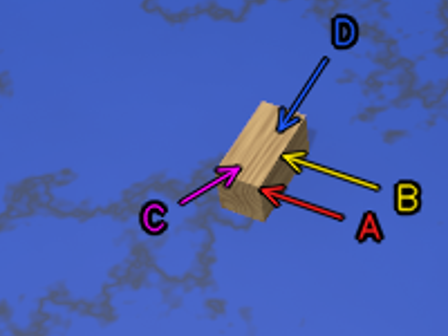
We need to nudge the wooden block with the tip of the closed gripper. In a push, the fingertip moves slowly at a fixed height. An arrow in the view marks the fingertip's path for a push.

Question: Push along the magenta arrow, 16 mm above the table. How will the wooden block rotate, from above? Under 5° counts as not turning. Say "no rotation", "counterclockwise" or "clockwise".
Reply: no rotation
